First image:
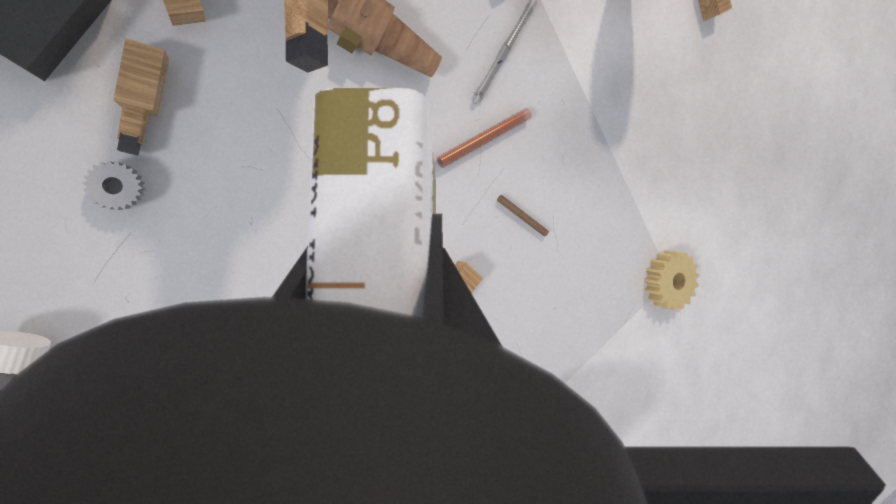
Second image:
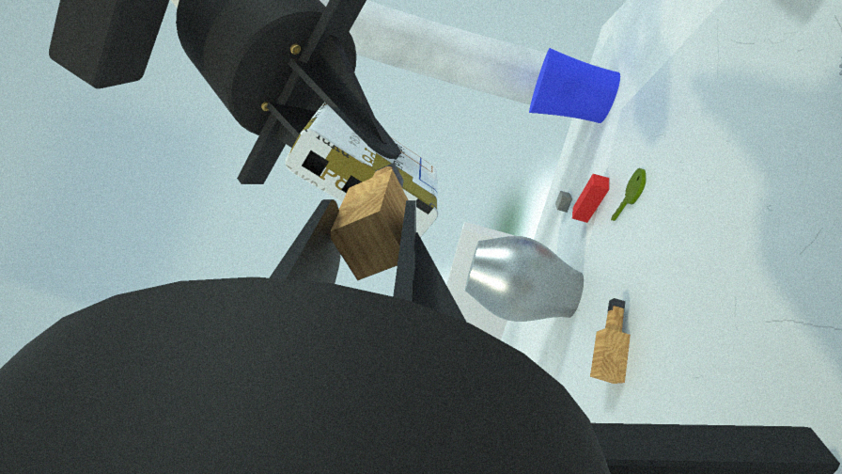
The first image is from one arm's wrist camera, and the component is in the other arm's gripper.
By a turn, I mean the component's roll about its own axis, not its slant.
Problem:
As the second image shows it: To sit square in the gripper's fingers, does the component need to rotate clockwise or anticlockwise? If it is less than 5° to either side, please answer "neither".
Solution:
clockwise
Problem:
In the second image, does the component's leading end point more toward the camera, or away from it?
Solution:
away
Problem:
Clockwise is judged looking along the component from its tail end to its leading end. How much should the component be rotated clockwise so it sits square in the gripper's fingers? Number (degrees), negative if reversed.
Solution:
25
